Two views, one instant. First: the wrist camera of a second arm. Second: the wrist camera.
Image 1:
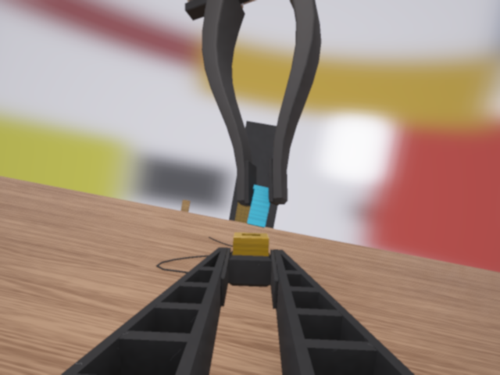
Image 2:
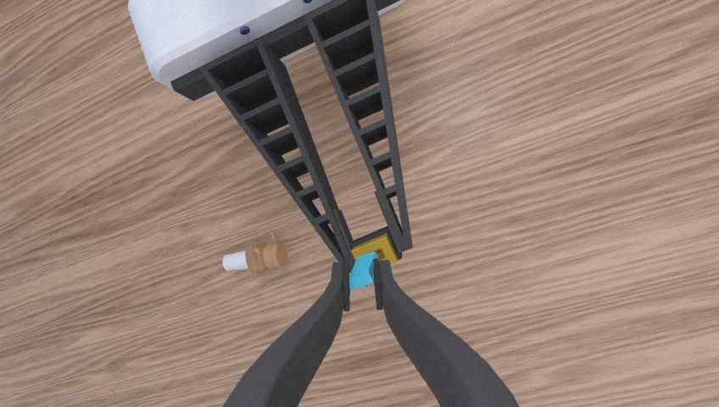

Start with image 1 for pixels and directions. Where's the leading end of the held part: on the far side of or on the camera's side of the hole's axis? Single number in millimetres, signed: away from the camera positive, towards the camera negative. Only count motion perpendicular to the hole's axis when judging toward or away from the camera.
-1

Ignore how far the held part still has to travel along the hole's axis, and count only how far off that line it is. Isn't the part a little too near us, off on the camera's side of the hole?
Yes

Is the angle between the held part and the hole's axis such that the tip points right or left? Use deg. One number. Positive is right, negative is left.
-10

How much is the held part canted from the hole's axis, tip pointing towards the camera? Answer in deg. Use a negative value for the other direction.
12

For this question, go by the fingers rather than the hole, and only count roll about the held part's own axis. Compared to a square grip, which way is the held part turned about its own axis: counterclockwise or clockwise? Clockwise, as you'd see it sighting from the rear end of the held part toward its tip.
counterclockwise
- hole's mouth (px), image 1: [251, 234]
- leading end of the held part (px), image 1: [255, 225]
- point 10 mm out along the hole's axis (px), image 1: [251, 214]
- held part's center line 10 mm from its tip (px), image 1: [260, 206]
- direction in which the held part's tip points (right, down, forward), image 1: [-0.22, 0.96, -0.15]
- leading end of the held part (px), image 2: [368, 258]
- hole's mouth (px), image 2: [374, 256]
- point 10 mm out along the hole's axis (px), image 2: [372, 261]
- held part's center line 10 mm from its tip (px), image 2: [363, 269]
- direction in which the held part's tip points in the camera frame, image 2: [0.19, -0.34, 0.92]
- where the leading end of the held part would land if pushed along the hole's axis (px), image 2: [368, 256]
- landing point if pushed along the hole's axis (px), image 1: [255, 235]

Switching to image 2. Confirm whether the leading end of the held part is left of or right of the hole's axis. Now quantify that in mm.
2 mm left

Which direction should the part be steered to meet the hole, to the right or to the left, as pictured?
It should be steered to the right.
